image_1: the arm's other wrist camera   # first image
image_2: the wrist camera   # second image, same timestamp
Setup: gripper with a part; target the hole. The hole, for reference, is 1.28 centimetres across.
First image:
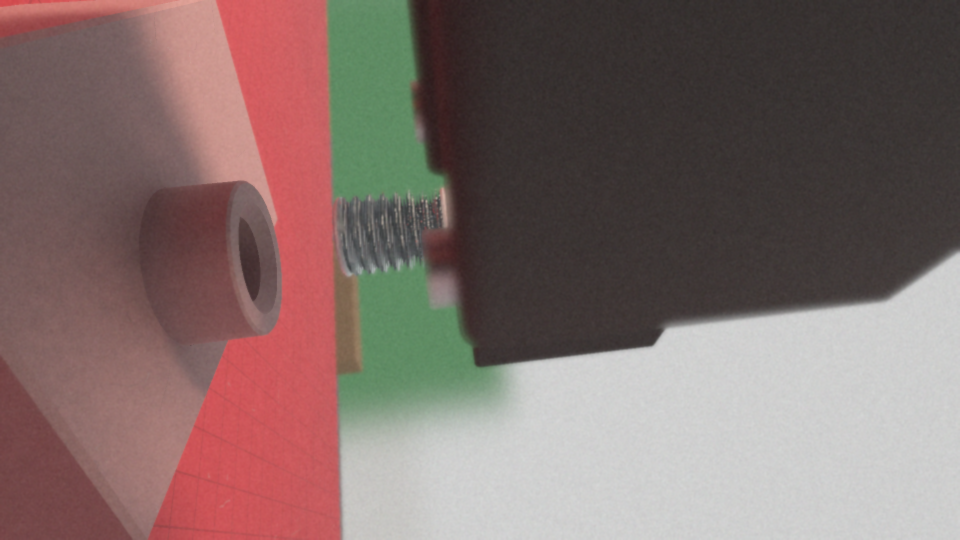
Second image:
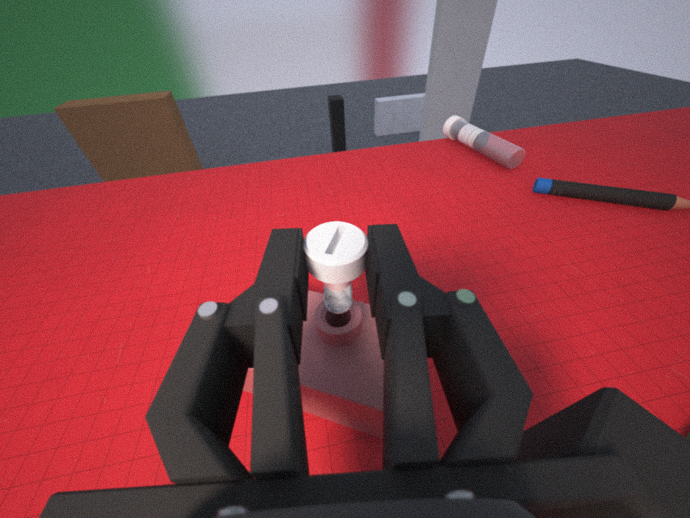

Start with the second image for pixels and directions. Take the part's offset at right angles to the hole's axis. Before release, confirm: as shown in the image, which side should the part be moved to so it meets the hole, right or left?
Left
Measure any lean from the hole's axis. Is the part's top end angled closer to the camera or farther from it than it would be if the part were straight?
It's angled closer to the camera.
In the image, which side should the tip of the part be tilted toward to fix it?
Right
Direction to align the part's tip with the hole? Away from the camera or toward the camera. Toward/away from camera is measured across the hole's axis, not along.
Away
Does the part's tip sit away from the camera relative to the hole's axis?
No
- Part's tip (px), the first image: (341, 237)
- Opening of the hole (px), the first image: (259, 258)
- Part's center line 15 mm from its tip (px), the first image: (444, 227)
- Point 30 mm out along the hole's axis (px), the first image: (458, 235)
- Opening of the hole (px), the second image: (337, 313)
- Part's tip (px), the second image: (338, 303)
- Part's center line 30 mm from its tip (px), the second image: (336, 253)
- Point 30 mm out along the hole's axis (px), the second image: (333, 269)
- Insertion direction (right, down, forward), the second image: [0.05, 0.73, 0.69]
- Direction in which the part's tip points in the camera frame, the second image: [0.01, 0.71, 0.70]
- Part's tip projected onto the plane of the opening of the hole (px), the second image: (340, 319)
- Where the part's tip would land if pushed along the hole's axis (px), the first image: (250, 247)
